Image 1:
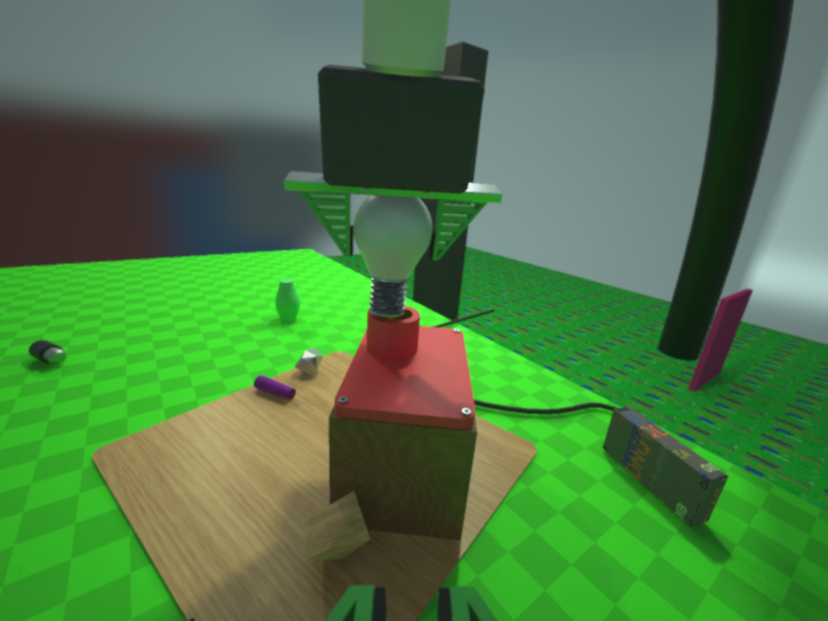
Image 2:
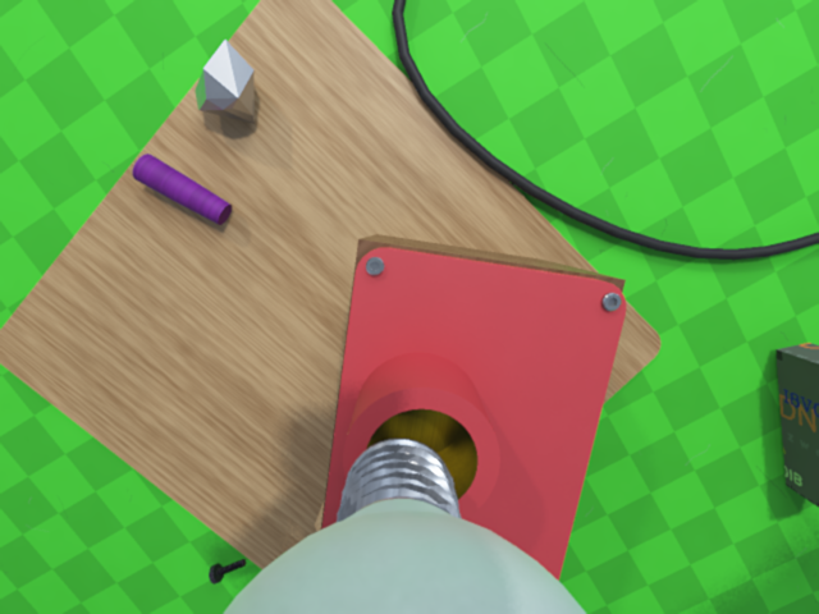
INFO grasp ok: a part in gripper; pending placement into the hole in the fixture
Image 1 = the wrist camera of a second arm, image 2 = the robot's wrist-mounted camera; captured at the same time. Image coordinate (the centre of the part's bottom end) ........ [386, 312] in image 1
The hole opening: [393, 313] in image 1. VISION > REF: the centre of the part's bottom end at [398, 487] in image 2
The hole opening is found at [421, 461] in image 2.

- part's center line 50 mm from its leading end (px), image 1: [392, 240]
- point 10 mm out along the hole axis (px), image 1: [394, 300]
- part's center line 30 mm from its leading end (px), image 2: [400, 584]
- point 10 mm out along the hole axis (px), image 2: [422, 486]
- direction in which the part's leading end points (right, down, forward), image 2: [-0.02, -0.12, 0.99]
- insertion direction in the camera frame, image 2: [0.01, -0.18, 0.98]
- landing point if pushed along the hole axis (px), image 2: [399, 480]
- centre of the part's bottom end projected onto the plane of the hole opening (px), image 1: [386, 315]
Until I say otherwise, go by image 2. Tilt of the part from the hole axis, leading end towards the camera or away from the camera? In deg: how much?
away, 4°
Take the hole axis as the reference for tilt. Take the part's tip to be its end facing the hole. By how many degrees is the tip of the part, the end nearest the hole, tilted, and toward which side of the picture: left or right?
2° to the left
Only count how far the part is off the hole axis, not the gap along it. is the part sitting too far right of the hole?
no
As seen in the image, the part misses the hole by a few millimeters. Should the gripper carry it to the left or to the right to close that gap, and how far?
To the right, 5.5 mm
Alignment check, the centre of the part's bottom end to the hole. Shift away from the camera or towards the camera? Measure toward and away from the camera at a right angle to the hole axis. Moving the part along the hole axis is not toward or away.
towards
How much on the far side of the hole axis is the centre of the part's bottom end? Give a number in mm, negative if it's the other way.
+5.0
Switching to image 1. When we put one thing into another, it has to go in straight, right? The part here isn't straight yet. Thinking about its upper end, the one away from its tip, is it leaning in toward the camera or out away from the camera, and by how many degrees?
Out away from the camera, 4 degrees.
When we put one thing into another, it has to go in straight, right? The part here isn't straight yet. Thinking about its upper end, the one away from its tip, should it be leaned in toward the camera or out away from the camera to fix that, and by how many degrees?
In toward the camera, 4 degrees.
